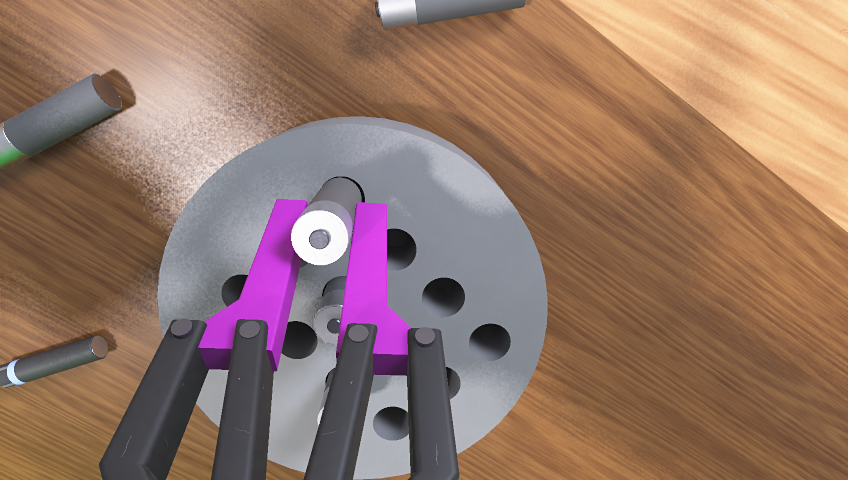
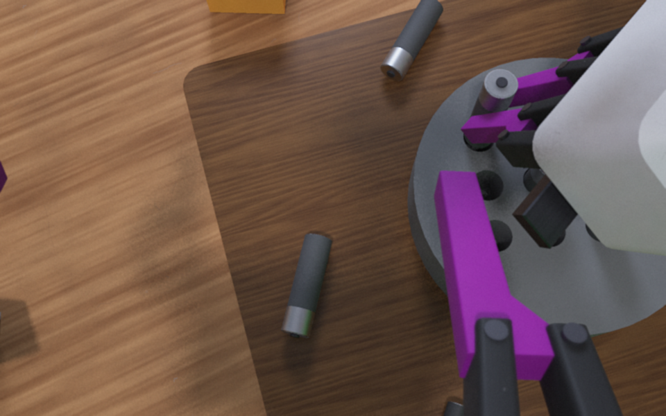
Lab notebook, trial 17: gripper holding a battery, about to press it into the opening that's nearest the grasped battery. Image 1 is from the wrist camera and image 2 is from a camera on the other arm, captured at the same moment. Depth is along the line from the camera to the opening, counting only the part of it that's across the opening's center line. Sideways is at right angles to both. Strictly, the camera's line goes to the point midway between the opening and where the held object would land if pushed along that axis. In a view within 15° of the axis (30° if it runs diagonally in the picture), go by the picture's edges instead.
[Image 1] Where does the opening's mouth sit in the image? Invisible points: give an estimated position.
(341, 199)
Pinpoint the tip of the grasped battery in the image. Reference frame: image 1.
(340, 198)
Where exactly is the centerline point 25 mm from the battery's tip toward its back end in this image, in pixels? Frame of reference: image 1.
(331, 215)
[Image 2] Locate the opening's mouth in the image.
(479, 137)
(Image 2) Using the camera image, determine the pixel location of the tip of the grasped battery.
(478, 135)
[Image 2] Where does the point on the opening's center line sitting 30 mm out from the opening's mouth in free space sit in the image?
(492, 110)
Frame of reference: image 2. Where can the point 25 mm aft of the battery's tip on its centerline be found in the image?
(489, 111)
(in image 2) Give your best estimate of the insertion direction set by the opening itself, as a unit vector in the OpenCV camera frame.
[0.01, 0.30, 0.95]
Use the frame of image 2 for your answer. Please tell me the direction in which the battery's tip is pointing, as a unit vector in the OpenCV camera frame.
[0.02, 0.34, 0.94]
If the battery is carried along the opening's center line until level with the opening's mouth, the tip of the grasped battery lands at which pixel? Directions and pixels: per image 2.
(477, 136)
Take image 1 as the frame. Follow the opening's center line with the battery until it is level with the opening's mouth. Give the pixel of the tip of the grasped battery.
(341, 197)
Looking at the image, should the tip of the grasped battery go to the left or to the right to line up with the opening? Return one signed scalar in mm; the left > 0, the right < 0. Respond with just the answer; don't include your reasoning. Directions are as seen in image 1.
-0.2
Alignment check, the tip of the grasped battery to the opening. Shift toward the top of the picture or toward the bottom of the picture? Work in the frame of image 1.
Down
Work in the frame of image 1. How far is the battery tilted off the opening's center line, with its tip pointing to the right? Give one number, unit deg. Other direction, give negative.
-1
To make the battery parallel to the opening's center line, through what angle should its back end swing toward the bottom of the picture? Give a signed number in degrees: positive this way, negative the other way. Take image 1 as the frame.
2
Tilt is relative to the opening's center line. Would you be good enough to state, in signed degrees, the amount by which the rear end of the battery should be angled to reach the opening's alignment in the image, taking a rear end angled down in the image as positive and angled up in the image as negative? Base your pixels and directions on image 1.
+2°
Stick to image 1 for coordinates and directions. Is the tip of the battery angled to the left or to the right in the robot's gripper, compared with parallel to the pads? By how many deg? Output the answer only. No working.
1° left
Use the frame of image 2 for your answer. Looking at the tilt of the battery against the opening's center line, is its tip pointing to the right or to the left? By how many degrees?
1° right
